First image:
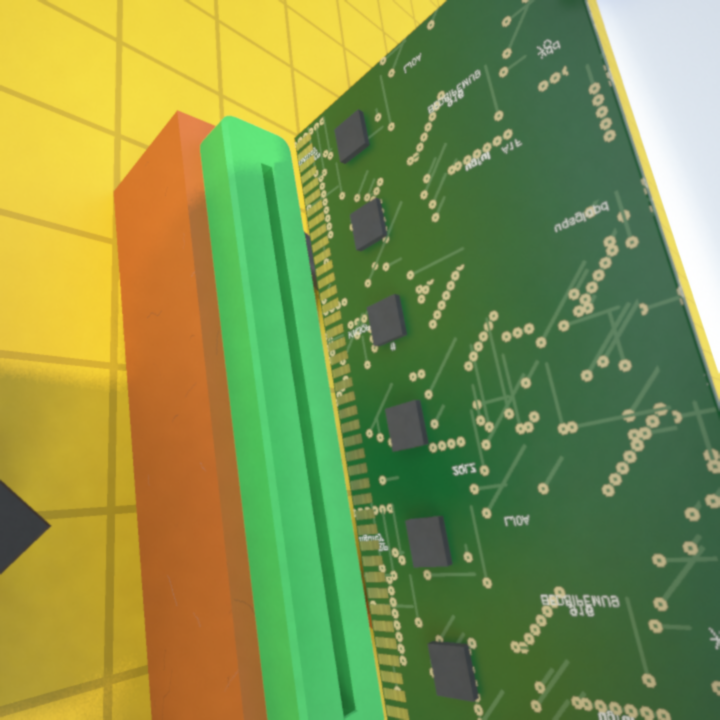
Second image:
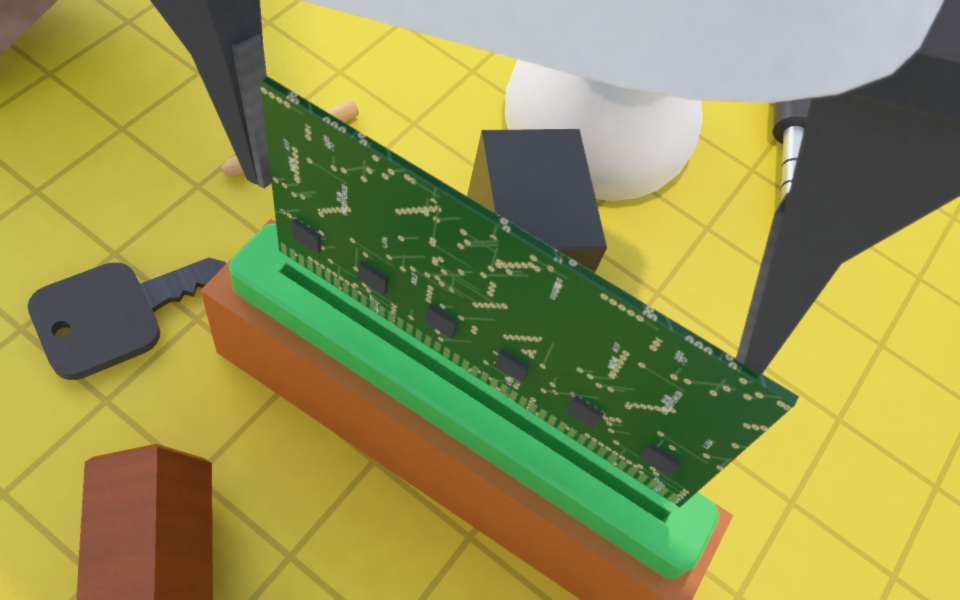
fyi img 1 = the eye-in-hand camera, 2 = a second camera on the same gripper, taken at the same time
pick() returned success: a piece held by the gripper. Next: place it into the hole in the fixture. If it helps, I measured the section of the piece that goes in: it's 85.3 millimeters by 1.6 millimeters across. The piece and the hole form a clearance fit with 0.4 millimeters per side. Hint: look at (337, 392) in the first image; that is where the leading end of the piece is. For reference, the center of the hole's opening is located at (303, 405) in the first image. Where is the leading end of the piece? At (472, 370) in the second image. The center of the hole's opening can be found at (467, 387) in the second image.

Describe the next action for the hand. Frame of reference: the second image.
It's lined up and straight, so slide it straight in.
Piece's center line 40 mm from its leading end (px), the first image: (614, 293)
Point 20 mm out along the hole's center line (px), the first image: (399, 369)
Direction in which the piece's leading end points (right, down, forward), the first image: [-0.70, 0.28, 0.66]
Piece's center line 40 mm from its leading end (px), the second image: (508, 251)
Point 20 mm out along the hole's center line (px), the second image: (483, 339)
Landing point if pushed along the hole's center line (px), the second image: (467, 388)
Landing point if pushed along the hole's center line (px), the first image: (304, 405)
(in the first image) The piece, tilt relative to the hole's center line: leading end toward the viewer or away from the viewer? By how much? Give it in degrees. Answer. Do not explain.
0°
